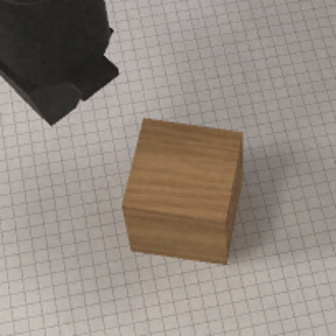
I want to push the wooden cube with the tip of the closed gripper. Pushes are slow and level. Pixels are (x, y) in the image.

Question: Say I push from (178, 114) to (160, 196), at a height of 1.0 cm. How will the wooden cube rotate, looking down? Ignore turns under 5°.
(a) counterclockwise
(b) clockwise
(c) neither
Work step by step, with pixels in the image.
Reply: In the image, it goes mostly down.
The center of mass is at (185, 192). Projected to the push's height, it's at (187, 208).
The push's line passes left of the center of mass.
Pushing down, left of the center of mass, turns it counterclockwise.
Answer: a
